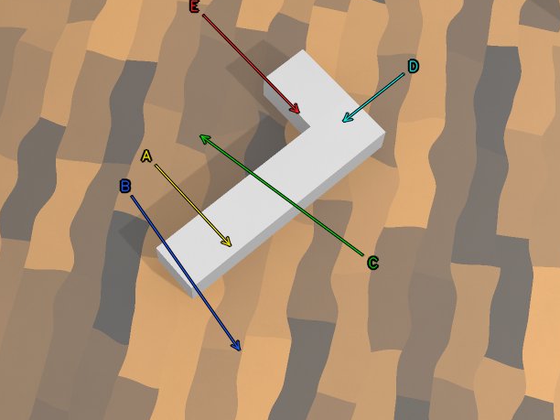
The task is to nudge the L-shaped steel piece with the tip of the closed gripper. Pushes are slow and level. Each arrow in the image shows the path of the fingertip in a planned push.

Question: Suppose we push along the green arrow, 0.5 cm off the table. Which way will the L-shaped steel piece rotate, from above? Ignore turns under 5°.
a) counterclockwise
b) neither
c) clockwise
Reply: c
